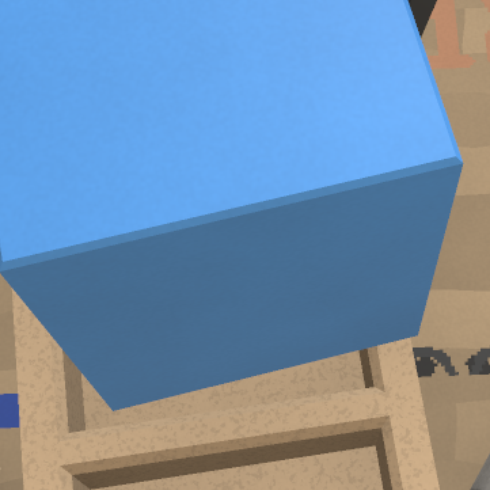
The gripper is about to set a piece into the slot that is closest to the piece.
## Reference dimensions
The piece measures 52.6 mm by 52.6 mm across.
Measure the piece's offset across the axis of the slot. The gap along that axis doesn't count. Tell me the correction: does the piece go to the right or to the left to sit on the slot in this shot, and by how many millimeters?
To the left, 6 millimeters
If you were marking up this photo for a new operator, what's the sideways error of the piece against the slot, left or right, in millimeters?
Right, 6 mm
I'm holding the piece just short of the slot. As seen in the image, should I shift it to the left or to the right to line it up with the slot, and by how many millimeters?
To the left, 6 mm
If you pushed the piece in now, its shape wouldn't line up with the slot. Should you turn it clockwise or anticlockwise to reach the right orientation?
Turn it clockwise.
